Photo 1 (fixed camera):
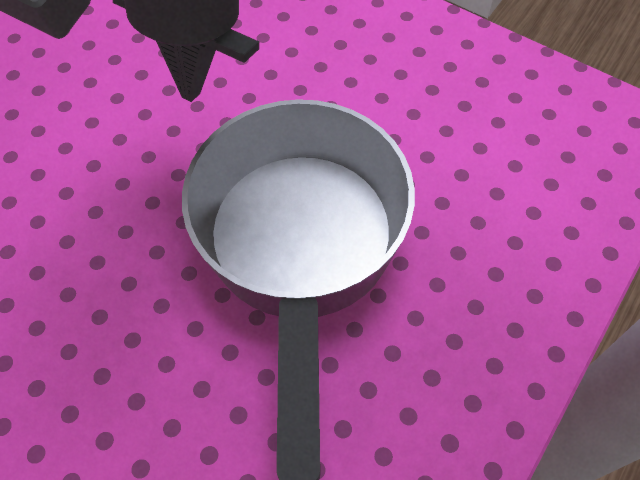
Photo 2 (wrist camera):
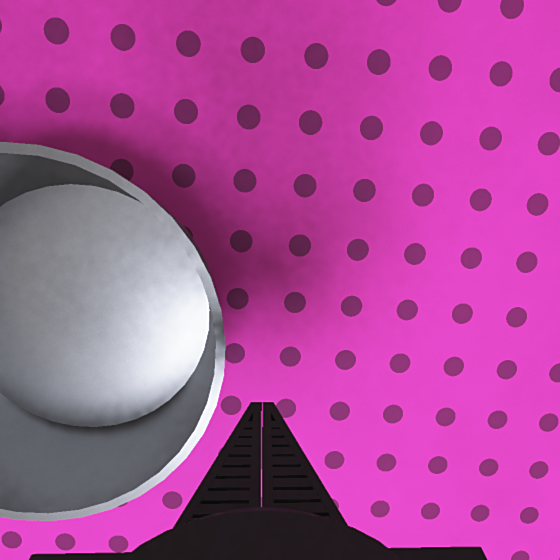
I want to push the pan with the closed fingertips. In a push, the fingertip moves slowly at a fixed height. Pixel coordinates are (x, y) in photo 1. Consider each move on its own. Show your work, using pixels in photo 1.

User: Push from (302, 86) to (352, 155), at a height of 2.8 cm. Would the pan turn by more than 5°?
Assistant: Center of mass: (300, 226)
Looking along the push, its line passes 5.5 cm left of the center of mass.
Pushing on the left turns it clockwise.
Answer: Yes

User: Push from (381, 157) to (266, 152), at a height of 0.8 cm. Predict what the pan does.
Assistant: Center of mass: (300, 226)
Looking along the push, its line passes 6.5 cm right of the center of mass.
Pushing on the right turns it counterclockwise.
Answer: It slides, and turns counterclockwise by about 35° (seen from above).
